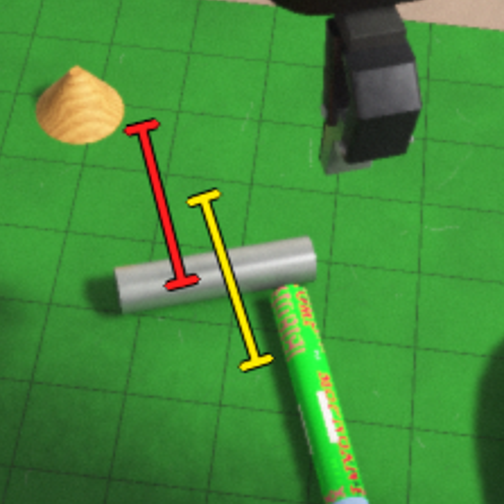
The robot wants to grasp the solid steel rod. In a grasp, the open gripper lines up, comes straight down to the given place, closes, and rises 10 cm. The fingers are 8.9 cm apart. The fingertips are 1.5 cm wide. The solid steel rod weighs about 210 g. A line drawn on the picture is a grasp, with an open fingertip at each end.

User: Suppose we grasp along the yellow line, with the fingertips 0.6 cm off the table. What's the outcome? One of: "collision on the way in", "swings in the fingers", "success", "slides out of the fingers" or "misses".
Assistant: success
